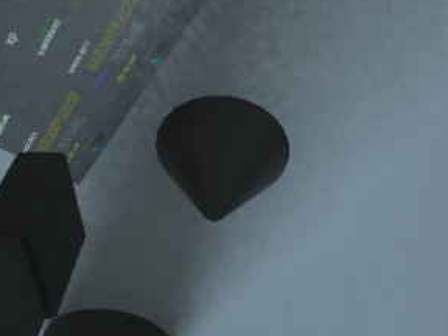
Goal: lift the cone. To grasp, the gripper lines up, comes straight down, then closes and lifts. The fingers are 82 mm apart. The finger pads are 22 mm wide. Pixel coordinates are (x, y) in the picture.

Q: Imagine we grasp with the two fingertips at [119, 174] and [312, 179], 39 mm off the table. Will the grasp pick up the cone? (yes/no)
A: no
